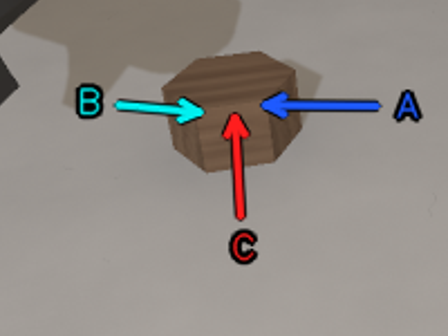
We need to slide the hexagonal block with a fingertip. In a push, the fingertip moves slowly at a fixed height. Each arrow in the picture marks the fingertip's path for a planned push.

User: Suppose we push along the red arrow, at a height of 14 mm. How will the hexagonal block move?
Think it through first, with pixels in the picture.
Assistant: The push goes from [240, 216] to [234, 117].
In the picture, it goes mostly up.
The center of mass is at [234, 109].
The push's line passes through the center of mass.
Pushing up, through the center of mass, slides it with almost no turn.
Answer: It slides along with almost no turn.
